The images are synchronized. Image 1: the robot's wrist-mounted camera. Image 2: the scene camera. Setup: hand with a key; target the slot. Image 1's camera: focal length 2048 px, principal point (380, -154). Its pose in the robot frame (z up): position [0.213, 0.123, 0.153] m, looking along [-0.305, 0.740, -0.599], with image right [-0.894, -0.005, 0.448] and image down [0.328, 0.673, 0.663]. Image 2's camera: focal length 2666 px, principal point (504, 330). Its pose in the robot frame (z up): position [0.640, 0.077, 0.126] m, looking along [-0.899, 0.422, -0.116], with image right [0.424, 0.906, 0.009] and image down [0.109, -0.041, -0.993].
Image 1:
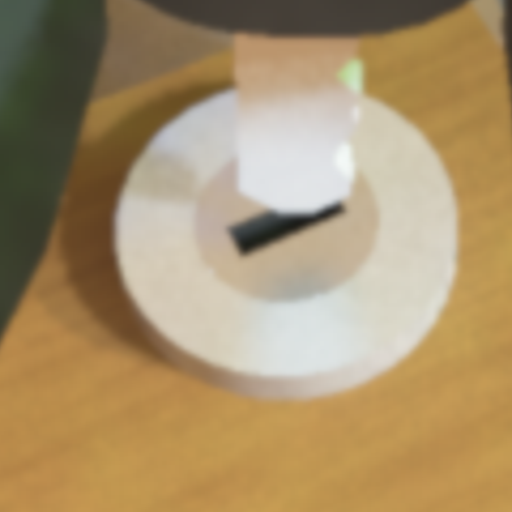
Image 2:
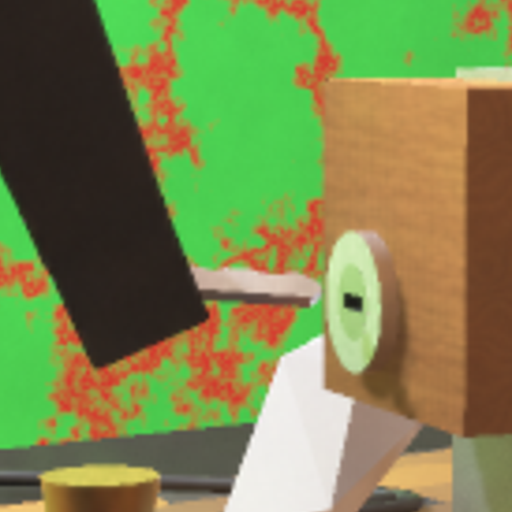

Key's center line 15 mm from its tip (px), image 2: (243, 285)
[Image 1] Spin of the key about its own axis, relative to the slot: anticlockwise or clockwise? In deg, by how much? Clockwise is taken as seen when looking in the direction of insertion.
27 deg clockwise
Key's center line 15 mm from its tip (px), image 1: (298, 96)
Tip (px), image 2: (319, 291)
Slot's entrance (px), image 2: (352, 302)
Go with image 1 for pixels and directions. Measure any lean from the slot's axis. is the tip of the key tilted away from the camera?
yes
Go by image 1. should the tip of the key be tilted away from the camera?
no
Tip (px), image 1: (296, 196)
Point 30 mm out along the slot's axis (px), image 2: (199, 308)
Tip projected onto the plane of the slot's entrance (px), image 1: (299, 243)
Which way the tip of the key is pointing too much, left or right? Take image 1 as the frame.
It points too much to the left.
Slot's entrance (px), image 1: (286, 220)
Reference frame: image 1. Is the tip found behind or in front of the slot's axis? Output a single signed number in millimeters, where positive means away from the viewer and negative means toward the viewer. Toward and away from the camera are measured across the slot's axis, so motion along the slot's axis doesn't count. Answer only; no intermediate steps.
-2.2
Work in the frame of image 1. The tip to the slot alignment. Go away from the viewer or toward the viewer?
Away
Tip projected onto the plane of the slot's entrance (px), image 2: (352, 289)
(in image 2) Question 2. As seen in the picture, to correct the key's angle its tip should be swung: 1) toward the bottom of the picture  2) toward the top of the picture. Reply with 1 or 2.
2
